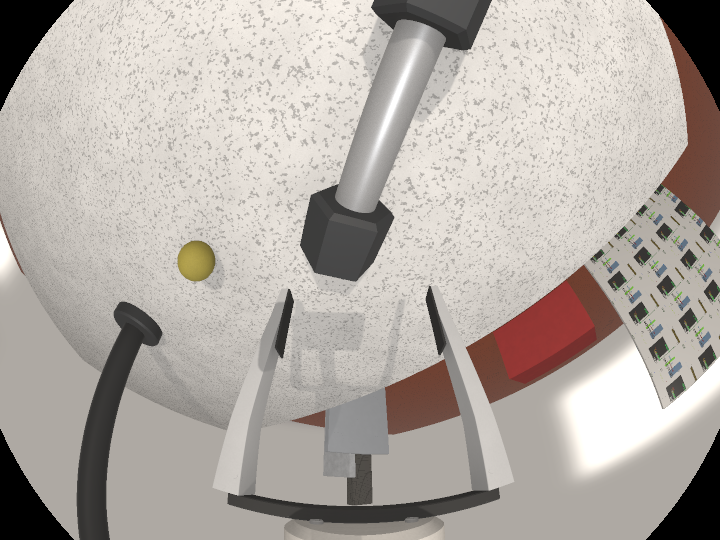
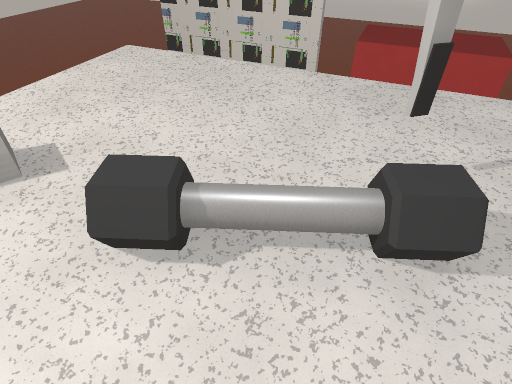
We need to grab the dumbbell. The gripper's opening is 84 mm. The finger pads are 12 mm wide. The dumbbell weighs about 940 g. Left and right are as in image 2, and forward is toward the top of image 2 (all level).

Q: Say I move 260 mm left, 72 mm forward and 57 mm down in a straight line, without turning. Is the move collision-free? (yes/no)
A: no
